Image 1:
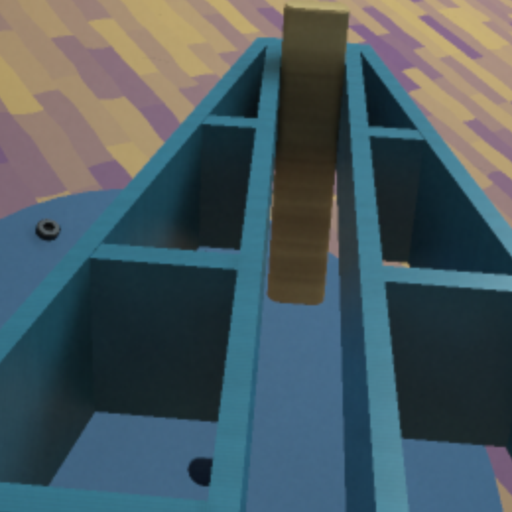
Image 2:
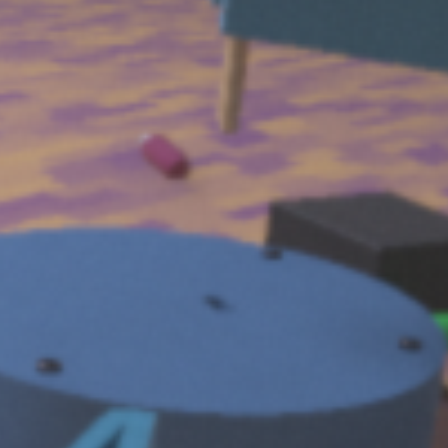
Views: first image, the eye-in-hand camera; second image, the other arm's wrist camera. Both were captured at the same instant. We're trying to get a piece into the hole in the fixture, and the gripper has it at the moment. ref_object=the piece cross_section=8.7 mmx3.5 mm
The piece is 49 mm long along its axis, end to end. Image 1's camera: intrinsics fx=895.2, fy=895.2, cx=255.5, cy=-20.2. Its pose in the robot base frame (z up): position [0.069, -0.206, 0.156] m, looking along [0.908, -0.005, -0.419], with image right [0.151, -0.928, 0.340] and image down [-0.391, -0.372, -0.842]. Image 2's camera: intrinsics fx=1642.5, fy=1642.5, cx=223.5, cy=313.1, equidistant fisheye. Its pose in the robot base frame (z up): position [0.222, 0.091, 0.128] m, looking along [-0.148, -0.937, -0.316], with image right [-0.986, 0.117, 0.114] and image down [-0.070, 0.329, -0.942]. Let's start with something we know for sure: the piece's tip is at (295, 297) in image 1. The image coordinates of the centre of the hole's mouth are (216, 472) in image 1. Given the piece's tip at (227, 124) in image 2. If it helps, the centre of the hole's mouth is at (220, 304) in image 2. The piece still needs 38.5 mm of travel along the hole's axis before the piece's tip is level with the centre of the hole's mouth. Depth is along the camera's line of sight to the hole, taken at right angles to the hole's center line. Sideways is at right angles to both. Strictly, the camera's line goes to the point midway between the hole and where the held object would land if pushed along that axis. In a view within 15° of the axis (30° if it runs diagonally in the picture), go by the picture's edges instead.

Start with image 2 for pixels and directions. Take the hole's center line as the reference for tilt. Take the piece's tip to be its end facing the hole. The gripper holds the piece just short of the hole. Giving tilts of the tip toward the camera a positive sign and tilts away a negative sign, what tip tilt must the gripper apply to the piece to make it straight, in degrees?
+18.1°
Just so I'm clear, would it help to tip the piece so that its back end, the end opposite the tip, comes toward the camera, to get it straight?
No
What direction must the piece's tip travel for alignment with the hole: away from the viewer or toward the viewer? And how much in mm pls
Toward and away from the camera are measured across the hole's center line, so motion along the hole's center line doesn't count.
away, 1.5 mm
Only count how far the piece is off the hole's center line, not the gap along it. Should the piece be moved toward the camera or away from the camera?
away from the camera
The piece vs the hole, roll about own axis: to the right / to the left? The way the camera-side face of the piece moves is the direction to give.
left
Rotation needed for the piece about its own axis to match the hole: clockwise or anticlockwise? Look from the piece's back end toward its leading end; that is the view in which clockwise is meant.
anticlockwise
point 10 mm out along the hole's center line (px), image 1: (236, 434)
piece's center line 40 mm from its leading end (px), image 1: (312, 62)
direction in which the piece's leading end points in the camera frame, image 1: [-0.04, 0.93, 0.37]
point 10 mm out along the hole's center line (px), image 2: (225, 258)
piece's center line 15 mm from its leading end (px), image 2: (235, 59)
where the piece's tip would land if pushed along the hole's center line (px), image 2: (206, 304)
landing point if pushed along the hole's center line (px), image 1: (214, 454)
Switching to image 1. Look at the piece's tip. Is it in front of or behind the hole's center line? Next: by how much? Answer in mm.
behind, 2.8 mm
